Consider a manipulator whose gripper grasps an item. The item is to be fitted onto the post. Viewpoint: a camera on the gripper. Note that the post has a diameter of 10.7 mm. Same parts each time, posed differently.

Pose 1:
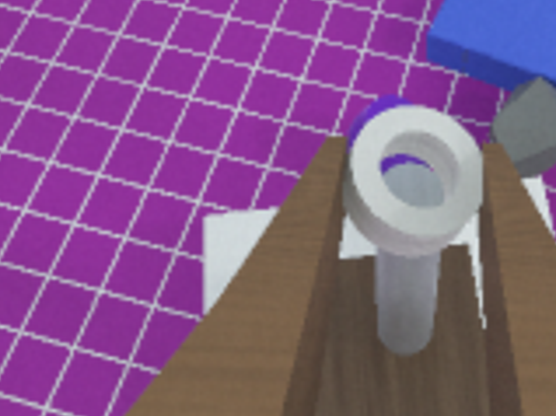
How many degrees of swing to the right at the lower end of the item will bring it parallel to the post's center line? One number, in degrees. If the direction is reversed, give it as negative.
+15
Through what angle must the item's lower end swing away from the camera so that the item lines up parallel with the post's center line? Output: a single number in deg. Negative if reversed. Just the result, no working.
+1
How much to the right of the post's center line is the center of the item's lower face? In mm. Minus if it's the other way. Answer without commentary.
-0.7
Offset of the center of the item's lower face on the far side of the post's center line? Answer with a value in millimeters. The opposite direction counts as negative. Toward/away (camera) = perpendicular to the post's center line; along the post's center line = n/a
-2.5
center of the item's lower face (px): [405, 191]

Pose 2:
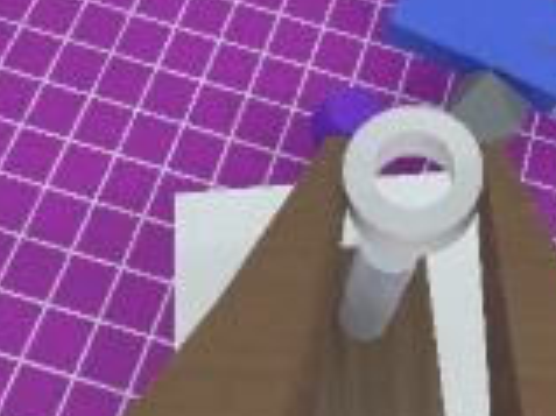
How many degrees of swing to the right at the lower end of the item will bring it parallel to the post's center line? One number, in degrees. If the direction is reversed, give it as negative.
-8
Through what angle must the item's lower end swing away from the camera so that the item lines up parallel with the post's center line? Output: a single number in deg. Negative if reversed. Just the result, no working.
+4
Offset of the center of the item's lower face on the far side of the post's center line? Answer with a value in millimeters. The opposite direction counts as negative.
-1.6
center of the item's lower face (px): [412, 191]
